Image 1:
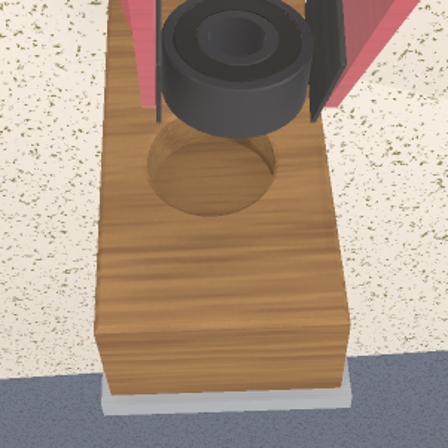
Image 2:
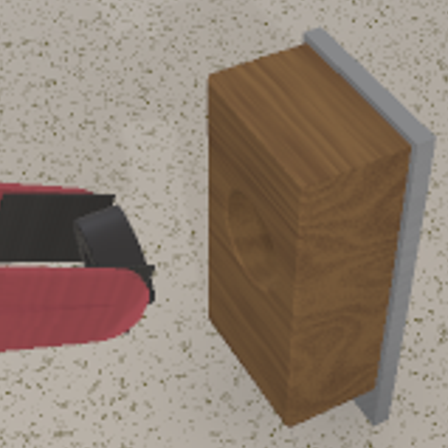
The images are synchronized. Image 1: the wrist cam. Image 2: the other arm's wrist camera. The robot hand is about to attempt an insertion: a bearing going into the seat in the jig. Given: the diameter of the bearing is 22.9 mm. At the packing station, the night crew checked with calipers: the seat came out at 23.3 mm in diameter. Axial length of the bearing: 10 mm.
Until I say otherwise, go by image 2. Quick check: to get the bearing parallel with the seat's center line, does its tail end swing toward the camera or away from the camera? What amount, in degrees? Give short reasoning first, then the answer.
If it were straight, the bearing would be seen about 74° from end-on
It's seen about 81° from end-on
Its tail end leans 81 - 74 = 7° away from the camera, so its leading end points toward the camera
So: toward, 7 deg
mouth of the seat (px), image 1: (210,158)
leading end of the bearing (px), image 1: (233,84)
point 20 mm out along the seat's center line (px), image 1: (206,88)
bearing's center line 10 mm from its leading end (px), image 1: (237,37)
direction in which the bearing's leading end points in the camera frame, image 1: [0.00, 0.72, 0.69]
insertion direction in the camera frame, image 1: [0.08, 0.65, 0.75]
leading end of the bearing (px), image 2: (134,253)
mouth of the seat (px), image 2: (249,240)
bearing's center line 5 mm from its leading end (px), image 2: (113,261)
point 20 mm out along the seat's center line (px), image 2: (170,271)
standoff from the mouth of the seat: 26.5 mm
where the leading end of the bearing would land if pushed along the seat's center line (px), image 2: (240,213)
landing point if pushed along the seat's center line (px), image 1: (236,178)
